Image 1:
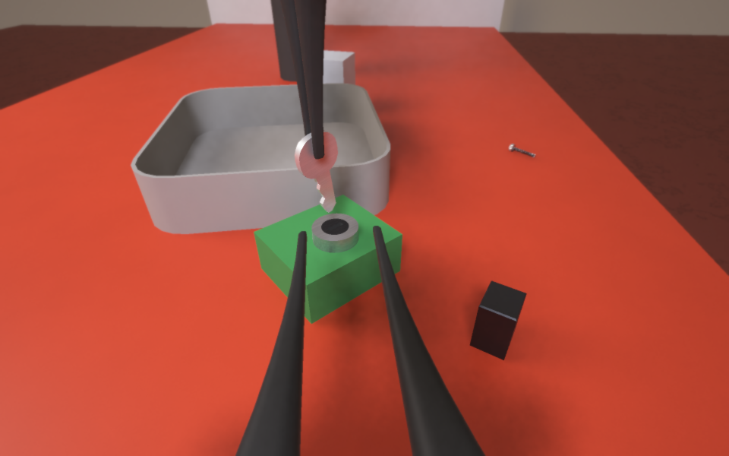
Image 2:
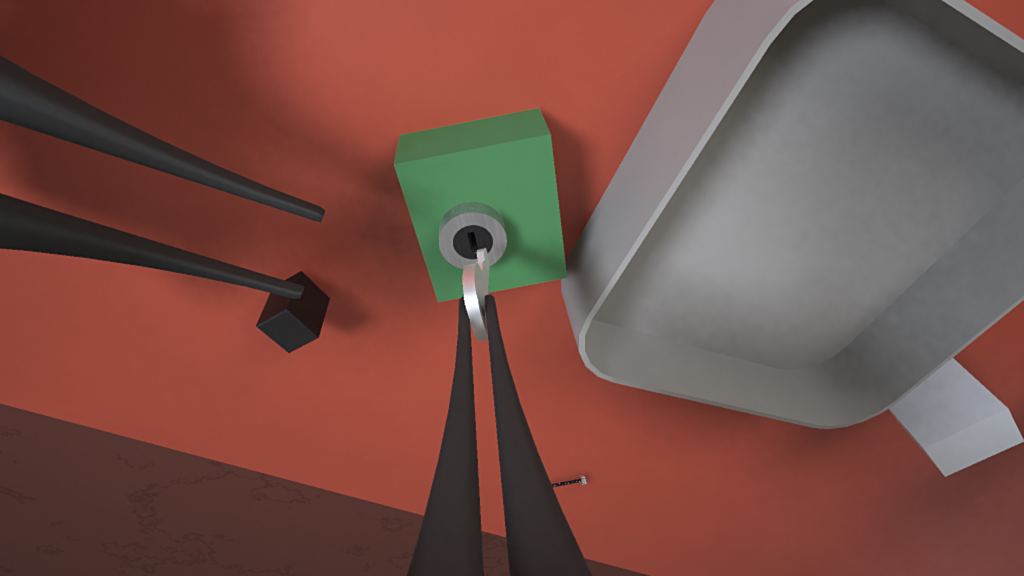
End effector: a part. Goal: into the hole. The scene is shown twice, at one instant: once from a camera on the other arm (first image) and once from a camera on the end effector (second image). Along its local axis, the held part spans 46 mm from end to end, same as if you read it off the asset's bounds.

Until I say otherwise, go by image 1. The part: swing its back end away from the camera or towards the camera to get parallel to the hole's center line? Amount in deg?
Away, 9°
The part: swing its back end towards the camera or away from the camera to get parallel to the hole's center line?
Away
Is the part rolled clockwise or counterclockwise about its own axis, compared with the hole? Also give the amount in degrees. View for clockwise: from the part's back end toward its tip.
Counterclockwise, 3°
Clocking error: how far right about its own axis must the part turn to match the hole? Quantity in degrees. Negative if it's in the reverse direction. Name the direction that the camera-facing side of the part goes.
-3
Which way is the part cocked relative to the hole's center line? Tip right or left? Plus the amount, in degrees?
Right, 6°
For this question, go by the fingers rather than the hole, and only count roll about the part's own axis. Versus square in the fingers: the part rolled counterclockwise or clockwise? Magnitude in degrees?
Counterclockwise, 11°
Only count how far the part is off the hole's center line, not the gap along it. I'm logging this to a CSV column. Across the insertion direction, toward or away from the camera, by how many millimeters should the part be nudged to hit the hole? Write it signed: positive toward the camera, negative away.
2.6
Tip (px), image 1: (329, 210)
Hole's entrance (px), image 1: (335, 226)
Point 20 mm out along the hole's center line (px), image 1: (333, 194)
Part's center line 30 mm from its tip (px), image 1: (318, 163)
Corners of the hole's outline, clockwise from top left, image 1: (326, 228), (340, 222), (343, 224), (329, 230)
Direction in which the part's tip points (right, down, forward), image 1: [0.09, 0.71, 0.70]
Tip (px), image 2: (483, 251)
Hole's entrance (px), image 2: (473, 242)
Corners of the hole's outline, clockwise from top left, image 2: (466, 232), (474, 231), (478, 251), (472, 253)
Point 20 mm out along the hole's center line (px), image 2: (475, 274)
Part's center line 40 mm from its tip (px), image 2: (477, 310)
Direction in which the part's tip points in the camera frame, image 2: [-0.01, -0.48, 0.88]
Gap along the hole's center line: 8.7 mm
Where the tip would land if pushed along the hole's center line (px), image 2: (482, 238)
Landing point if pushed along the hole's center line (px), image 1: (329, 224)
